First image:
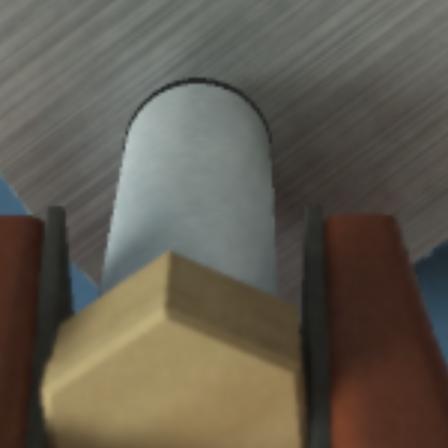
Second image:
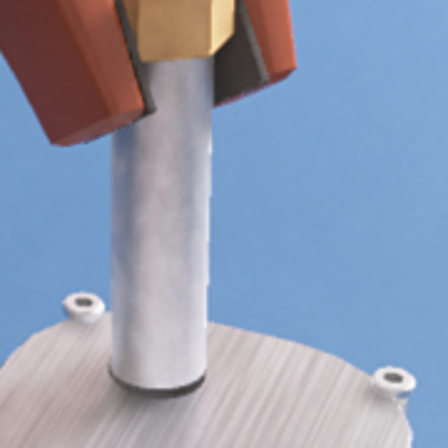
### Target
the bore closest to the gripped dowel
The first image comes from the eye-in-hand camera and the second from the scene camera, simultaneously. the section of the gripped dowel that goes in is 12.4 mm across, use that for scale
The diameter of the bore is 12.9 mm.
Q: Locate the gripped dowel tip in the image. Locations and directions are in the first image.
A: (198, 154)

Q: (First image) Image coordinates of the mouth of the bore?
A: (198, 152)

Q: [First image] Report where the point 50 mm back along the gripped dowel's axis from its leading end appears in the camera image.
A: (181, 409)

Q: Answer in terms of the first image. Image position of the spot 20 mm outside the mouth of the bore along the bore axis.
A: (193, 203)

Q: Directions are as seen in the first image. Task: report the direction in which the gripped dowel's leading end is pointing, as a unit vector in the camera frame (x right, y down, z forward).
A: [-0.02, -0.16, 0.99]

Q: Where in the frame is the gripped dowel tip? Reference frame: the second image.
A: (157, 365)

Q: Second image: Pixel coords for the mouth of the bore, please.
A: (156, 371)

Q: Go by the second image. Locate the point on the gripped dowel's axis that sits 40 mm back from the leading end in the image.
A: (162, 83)

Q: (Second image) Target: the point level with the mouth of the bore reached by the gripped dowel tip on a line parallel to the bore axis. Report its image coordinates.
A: (156, 371)

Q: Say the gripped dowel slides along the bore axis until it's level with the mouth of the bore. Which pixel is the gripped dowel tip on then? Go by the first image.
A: (198, 152)

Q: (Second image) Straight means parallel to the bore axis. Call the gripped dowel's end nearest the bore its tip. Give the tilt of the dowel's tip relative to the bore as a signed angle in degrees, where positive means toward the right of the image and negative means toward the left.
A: +4°

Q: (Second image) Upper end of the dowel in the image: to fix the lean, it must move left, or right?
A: right

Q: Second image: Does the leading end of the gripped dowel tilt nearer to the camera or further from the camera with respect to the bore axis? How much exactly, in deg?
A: Nearer, 5 degrees

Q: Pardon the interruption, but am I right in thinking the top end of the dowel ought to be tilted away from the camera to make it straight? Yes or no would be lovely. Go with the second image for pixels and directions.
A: No
